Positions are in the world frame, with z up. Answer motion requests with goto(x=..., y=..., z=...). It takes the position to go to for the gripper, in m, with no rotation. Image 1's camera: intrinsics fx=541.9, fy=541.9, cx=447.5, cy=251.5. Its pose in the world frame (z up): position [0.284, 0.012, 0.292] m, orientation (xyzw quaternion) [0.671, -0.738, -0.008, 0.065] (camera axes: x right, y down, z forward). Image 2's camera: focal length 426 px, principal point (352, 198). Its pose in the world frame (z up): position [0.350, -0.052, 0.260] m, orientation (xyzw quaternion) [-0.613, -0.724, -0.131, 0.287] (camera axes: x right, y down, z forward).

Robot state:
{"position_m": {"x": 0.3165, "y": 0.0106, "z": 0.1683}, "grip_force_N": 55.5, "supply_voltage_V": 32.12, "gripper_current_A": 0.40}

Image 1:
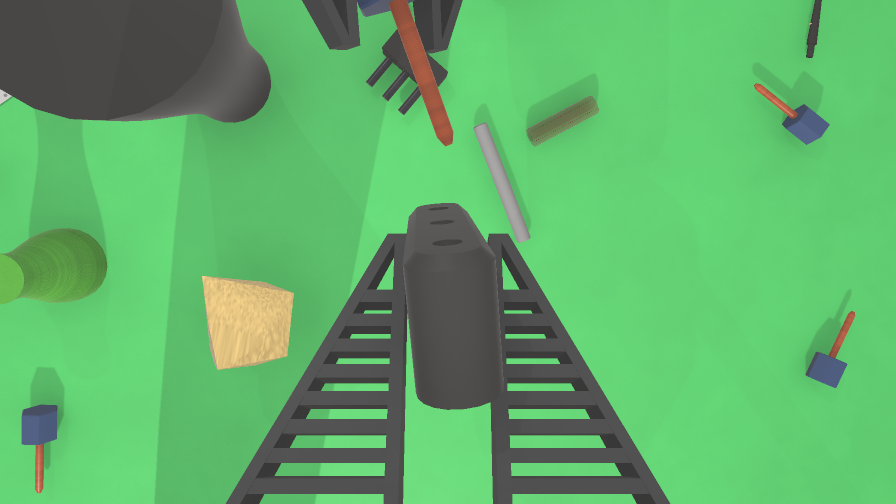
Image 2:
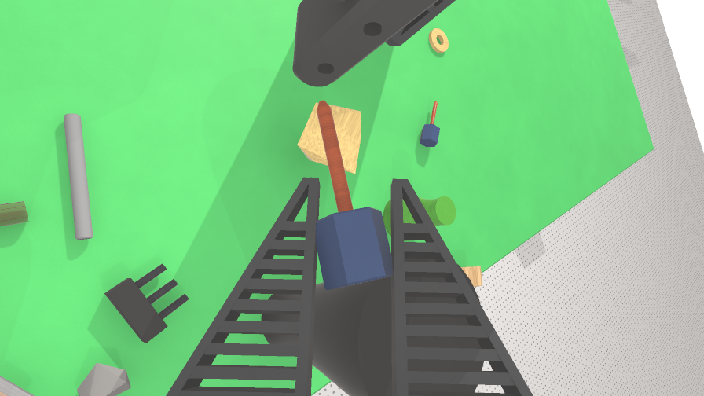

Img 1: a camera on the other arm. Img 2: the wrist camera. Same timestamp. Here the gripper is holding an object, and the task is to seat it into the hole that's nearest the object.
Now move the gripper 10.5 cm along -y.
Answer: goto(x=0.3165, y=-0.0944, z=0.1683)
